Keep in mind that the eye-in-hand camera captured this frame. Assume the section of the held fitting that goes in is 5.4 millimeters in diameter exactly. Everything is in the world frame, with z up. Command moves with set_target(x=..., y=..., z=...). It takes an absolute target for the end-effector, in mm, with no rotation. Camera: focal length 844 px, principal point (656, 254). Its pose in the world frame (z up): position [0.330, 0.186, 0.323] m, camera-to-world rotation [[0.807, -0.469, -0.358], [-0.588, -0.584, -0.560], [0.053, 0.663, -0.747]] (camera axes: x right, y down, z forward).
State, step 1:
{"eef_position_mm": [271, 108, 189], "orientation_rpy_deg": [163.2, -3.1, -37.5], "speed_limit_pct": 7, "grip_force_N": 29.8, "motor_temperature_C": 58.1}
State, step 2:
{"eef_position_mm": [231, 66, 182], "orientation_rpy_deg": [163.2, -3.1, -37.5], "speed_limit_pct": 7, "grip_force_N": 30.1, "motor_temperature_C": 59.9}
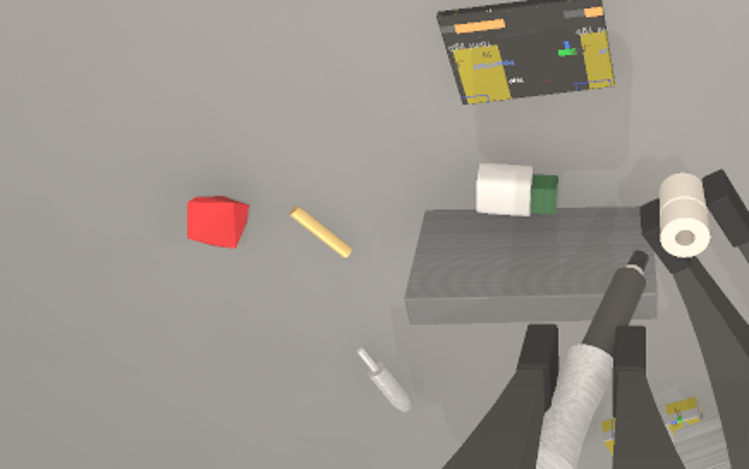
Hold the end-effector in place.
set_target(x=231, y=66, z=182)
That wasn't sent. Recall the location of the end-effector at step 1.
[271, 108, 189]
